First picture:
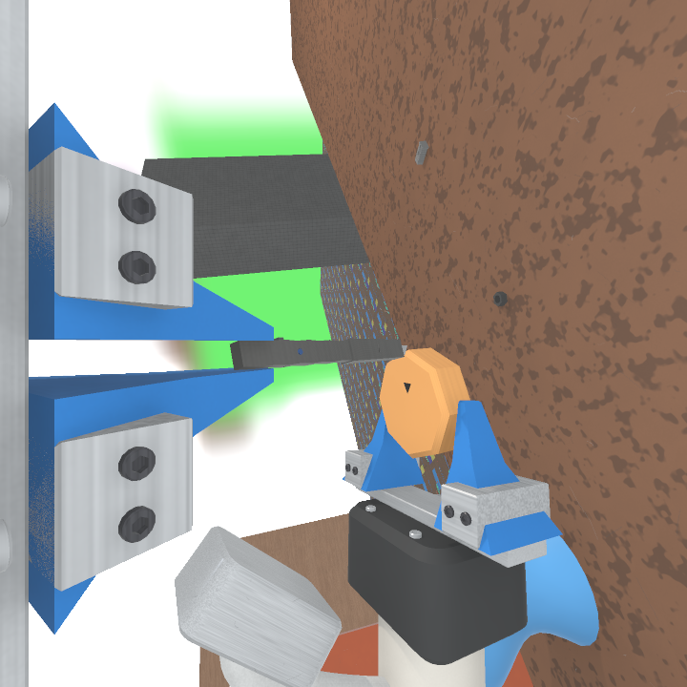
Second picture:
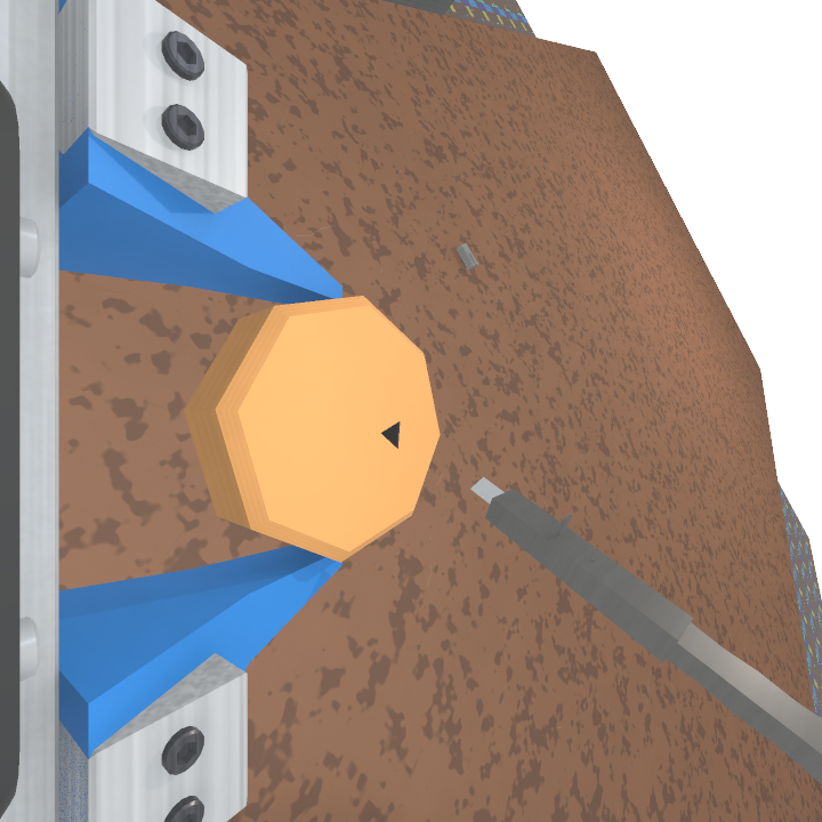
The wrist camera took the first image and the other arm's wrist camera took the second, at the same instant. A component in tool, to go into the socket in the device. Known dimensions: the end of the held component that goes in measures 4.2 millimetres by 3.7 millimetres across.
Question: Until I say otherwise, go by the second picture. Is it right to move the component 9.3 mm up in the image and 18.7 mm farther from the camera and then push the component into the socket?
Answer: Not yet. That move goes the wrong way. Swing the component's back end 27° up in the image and 5° closer to the camera, pivoting on its tip. Turn it 15° clockwise, as seen from its back end. Shift the component 9.3 mm up in the image and 18.7 mm closer to the camera. Then push it straight in.
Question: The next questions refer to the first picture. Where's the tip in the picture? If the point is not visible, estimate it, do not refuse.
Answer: (403, 349)
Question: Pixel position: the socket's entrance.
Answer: (407, 386)
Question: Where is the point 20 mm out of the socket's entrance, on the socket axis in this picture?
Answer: (370, 391)
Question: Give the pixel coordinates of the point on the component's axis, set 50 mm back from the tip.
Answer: (333, 351)
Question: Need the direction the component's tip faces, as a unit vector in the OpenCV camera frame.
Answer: [0.57, 0.00, 0.83]
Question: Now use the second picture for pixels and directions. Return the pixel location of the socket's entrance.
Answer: (393, 434)
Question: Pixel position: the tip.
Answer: (477, 485)
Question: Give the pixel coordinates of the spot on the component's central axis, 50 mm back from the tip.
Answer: (722, 673)
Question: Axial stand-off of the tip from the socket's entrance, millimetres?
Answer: 8.5 mm
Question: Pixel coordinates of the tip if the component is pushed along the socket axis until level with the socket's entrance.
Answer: (447, 482)
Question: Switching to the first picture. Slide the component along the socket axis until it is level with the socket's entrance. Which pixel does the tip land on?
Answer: (419, 348)
